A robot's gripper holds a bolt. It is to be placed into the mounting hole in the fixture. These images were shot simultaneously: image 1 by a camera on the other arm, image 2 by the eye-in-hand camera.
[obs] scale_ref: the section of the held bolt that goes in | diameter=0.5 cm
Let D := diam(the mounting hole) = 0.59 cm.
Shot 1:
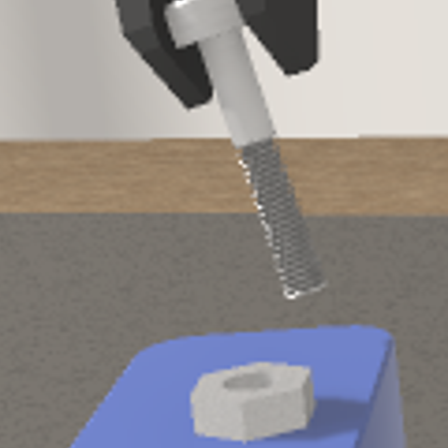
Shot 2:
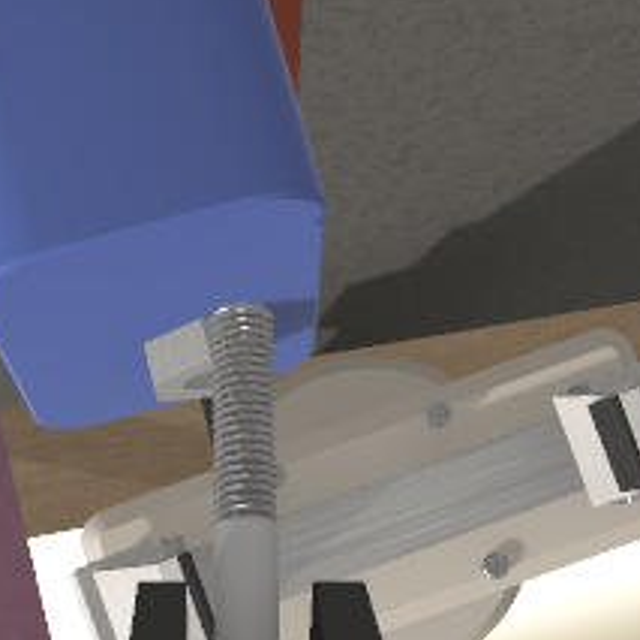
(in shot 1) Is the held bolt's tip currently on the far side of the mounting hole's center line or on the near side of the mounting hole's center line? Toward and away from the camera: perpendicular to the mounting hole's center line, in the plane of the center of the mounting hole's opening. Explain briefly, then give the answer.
Shot 1: tip at (307, 291), mounting hole at (251, 381)
Shot 2: tip at (242, 314), mounting hole at (213, 378)
Let g be the gap along the axis, d the offset away from shot 1's camera, and s the offset to the right in shot 1
s ≈ 6.9 mm
In shot 1 it looks 9.0 mm out along the axis: 0.96 g + 0.29 d = 9.0
In shot 2 it looks -4.3 mm out along the axis: 0.97 g - 0.26 d - 0.04 s = -4.3
Solving: g = 2.2 mm, d = 23.7 mm
Answer: Far side
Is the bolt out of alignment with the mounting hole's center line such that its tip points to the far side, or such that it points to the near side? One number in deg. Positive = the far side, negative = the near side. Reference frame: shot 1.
-8
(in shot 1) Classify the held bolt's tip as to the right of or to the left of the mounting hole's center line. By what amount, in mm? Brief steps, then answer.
Tip at (307, 291), mounting hole at (251, 381)
Gap along the axis ≈ 2.2 mm
Pushed straight in, it lands at (309, 310)
Its miss has a component of 66.1 px right
Scale that way ≈ 9.59 px/mm
Offset = 66.1 / 9.59 = 6.9 mm
Answer: 6.9 mm right
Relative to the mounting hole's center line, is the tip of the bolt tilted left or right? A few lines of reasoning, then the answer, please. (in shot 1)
Tip at (307, 291)
30 mm back along its center line: (217, 31)
If it were straight, that would be at (277, 20)
The difference has a component of 60.6 px left
At about 9.36 px/mm, that's 60.6 / 9.36 = 6.5 mm
Its tail end leans asin(6.5 / 30) = 13° that way, so its tip points right
Answer: Right
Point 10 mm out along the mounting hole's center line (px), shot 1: (239, 284)
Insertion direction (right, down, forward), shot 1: [0.09, 0.96, 0.25]
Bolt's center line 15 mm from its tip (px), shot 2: (245, 494)
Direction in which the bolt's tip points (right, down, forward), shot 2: [0.00, -0.95, 0.32]
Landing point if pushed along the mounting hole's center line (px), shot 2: (235, 289)
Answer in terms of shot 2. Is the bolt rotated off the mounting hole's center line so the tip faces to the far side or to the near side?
Far side
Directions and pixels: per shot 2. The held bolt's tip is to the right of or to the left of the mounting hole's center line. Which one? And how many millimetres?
3.8 mm right
